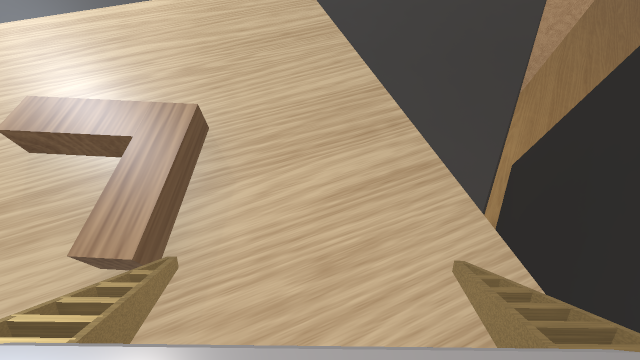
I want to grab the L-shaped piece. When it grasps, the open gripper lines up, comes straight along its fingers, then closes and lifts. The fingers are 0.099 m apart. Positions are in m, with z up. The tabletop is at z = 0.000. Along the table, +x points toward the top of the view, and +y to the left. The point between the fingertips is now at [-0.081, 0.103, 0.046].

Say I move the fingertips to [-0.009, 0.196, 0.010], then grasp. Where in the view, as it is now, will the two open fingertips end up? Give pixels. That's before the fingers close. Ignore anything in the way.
[81, 157] and [244, 160]

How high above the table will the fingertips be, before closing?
0.010 m

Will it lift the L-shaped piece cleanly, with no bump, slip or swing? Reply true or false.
true
